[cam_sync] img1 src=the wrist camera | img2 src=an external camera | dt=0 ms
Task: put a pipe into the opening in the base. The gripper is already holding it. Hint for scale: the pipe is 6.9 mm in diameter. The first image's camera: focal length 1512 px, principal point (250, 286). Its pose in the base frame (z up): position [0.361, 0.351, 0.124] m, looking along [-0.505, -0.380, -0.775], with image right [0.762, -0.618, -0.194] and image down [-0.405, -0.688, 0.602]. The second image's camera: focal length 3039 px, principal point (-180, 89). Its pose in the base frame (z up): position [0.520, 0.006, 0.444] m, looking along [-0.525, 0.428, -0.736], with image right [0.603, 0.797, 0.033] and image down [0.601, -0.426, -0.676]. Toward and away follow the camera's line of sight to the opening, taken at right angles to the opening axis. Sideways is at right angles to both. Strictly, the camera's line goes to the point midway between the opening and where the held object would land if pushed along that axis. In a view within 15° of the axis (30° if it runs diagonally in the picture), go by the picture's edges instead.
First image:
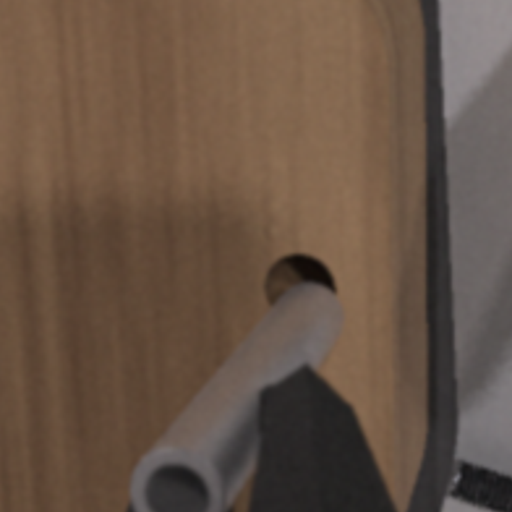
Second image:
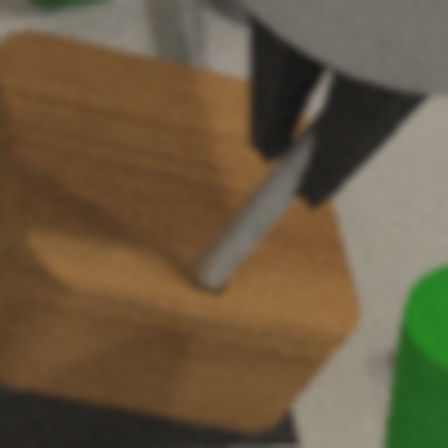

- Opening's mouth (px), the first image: (300, 288)
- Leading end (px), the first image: (309, 317)
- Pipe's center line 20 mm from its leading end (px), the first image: (264, 377)
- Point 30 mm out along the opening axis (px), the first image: (229, 392)
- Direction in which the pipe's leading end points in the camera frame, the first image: [0.23, -0.24, 0.94]
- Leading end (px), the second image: (208, 273)
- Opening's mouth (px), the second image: (210, 278)
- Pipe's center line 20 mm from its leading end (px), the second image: (263, 206)
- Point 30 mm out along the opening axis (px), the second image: (288, 177)
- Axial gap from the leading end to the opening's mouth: 2.7 mm
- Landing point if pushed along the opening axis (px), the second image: (201, 282)
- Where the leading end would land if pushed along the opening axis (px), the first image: (314, 309)

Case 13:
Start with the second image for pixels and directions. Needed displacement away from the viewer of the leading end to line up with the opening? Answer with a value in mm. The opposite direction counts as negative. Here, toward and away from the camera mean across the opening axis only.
2.4

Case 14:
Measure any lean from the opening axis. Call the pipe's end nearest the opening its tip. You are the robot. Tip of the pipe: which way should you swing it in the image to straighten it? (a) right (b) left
a

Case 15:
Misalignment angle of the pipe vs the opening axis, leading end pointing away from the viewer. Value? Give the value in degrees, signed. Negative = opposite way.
-2

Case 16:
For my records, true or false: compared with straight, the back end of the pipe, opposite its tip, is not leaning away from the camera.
False

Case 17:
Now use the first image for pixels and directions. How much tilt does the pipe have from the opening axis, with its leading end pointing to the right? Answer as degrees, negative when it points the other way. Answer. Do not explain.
1

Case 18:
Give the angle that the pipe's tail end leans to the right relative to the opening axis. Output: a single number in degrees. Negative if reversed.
-1
